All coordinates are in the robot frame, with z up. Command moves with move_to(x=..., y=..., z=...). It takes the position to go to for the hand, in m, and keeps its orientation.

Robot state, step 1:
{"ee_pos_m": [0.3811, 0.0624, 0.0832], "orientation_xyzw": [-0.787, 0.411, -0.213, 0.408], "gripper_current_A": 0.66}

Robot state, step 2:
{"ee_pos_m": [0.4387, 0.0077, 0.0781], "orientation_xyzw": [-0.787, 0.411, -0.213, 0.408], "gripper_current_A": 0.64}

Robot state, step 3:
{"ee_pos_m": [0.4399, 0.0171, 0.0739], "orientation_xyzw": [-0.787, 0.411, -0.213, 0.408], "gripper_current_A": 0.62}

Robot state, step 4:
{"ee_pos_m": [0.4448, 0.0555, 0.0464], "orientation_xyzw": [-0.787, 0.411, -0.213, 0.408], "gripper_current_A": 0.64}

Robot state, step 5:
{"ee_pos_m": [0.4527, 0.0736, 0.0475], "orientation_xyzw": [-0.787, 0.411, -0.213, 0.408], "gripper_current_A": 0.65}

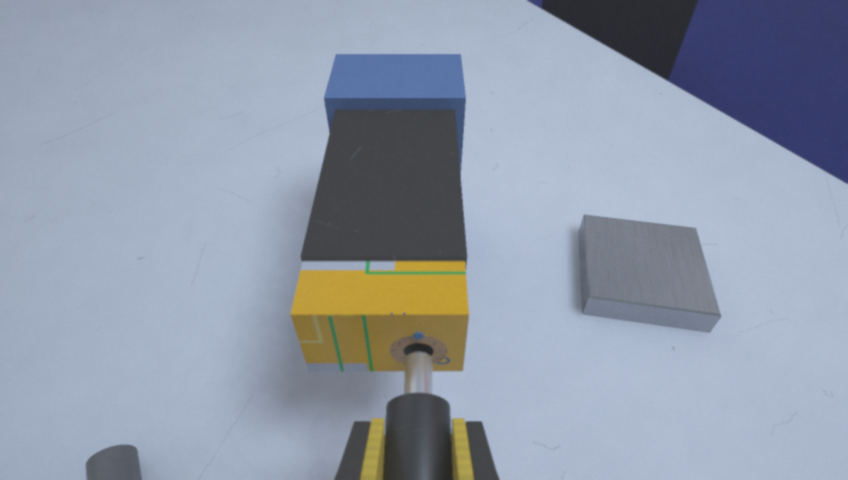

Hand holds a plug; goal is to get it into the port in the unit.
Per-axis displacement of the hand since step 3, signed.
[0.0128, 0.0565, -0.0264]
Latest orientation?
[-0.787, 0.411, -0.213, 0.408]
